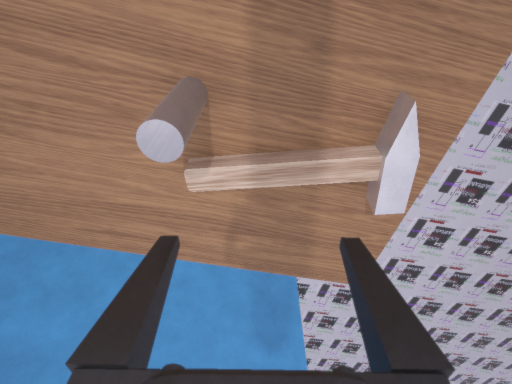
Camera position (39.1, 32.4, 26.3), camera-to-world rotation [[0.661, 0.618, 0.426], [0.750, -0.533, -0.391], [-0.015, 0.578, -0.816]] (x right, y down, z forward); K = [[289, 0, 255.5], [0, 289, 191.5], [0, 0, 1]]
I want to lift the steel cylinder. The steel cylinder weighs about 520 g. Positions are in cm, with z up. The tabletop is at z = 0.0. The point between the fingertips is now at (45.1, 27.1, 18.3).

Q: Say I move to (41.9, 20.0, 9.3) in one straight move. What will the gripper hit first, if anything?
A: Nothing
